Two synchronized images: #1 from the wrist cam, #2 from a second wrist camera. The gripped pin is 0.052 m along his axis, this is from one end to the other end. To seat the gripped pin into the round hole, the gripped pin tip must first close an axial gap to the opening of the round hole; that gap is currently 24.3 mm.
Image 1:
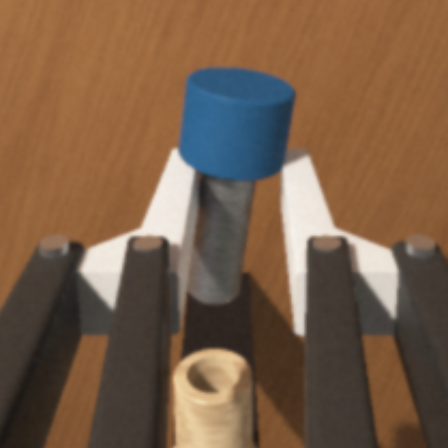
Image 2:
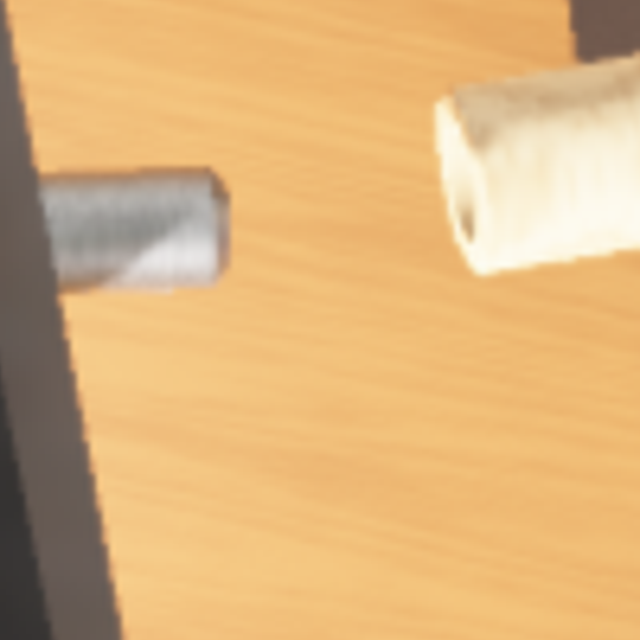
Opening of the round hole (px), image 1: [213, 374]
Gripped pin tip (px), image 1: [212, 293]
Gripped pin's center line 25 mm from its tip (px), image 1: [225, 197]
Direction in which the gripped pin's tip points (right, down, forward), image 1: [-0.14, 0.95, 0.27]
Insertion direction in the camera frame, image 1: [0.00, 0.96, 0.27]
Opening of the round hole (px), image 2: [460, 181]
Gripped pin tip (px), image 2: [227, 225]
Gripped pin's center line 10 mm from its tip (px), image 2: [128, 229]
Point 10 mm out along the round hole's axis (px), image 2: [363, 197]
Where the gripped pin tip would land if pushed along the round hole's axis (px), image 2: [466, 185]
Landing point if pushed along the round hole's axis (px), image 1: [213, 381]
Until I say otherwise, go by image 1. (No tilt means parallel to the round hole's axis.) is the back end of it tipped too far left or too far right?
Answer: right
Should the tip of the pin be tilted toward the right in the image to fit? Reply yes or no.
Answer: yes
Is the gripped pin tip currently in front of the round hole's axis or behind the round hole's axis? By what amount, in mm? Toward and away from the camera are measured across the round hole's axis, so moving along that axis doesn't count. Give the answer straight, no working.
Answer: In front, 3 mm
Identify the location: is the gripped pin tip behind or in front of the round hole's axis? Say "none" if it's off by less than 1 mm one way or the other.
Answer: In front
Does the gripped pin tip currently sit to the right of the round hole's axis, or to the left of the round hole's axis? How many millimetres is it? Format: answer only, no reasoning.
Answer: 0 mm
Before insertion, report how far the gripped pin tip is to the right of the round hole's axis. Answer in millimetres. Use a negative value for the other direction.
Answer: 0
